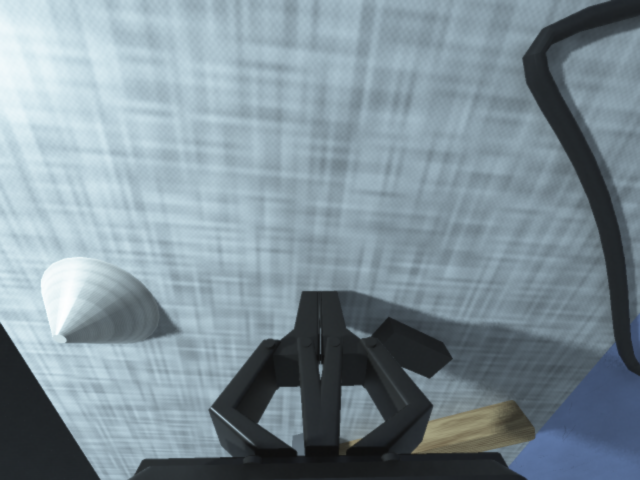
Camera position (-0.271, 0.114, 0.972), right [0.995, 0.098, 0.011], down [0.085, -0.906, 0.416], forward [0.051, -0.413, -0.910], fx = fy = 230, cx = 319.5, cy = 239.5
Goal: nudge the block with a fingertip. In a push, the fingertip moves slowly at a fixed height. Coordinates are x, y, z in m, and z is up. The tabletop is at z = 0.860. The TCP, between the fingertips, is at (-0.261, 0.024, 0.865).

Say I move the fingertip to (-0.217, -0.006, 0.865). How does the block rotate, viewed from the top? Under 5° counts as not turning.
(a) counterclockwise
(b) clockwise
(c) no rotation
a
